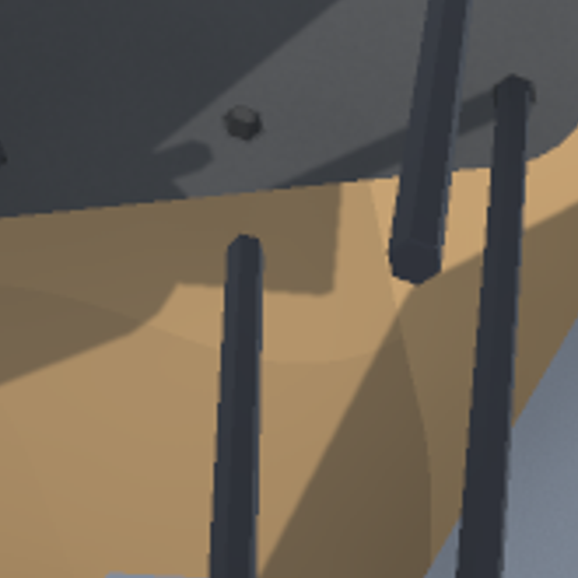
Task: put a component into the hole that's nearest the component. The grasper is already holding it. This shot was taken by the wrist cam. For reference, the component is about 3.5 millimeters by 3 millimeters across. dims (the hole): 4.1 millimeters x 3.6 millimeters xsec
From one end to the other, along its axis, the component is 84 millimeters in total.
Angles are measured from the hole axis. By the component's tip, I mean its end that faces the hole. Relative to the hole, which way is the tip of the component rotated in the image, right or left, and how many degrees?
Left, 5.5 degrees
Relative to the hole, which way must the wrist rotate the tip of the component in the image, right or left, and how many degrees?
Right, 5.5 degrees
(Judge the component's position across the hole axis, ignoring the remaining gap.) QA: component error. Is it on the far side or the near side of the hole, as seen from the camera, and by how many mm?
Near side, 2.1 mm
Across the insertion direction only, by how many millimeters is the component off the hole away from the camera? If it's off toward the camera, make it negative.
-2.1 mm
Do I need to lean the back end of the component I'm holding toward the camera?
No.
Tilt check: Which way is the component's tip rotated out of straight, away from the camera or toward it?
The tip is rotated 6.9° away from the camera.
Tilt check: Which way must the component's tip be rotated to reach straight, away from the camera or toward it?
The tip must be rotated 6.9° toward the camera.
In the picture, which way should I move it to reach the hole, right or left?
left
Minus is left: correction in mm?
-3.6 mm
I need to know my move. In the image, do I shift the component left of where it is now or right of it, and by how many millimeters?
Left of it, 3.6 mm
